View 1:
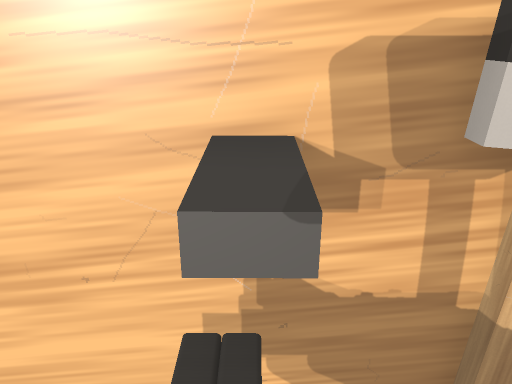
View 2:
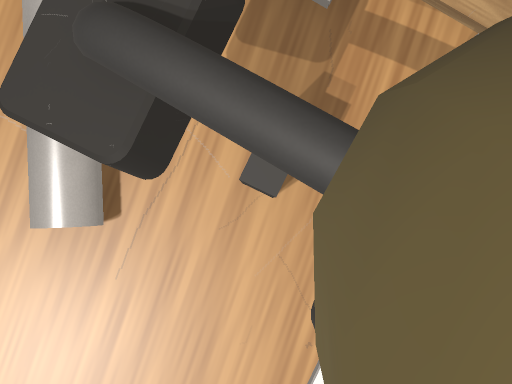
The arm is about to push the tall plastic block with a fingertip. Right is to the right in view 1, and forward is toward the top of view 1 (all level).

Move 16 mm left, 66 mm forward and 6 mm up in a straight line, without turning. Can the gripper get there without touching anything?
No
